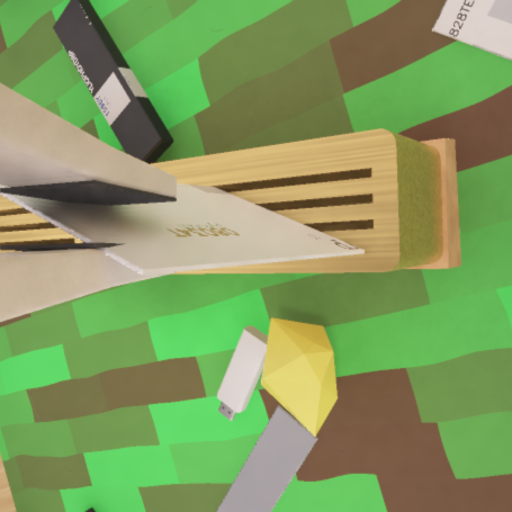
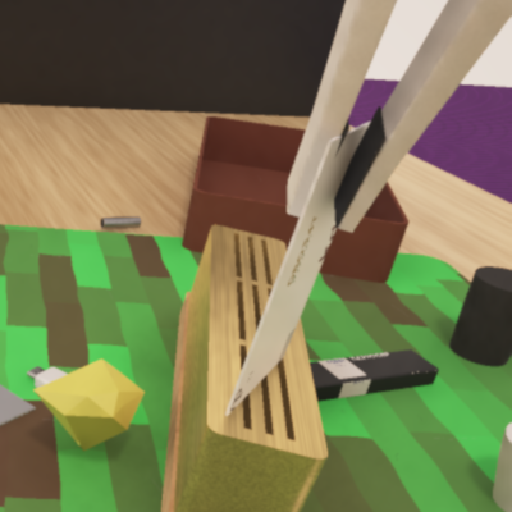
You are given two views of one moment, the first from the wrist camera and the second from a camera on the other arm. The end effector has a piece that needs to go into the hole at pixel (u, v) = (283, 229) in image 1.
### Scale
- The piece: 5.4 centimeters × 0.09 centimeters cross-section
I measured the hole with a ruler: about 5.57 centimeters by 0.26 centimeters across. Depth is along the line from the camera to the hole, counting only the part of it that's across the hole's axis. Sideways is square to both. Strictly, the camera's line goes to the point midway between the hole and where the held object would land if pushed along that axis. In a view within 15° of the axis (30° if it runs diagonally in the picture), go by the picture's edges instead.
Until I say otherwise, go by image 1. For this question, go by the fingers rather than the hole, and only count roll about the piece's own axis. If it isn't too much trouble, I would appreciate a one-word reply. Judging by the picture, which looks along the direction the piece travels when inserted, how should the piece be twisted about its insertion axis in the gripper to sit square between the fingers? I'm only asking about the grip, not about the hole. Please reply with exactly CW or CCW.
CCW

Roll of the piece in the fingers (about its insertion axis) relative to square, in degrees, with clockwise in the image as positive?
23°

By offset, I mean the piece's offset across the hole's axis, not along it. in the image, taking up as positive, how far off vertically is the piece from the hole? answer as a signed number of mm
+3.4 mm

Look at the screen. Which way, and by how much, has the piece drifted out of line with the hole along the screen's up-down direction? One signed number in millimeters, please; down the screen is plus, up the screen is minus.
-3.4 mm

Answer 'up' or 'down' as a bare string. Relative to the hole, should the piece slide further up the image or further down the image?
down

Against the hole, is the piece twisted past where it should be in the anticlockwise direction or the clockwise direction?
clockwise

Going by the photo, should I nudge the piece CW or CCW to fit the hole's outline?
Nudge it 23° CCW.

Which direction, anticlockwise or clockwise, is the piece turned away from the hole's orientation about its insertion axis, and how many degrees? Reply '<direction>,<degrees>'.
clockwise,23
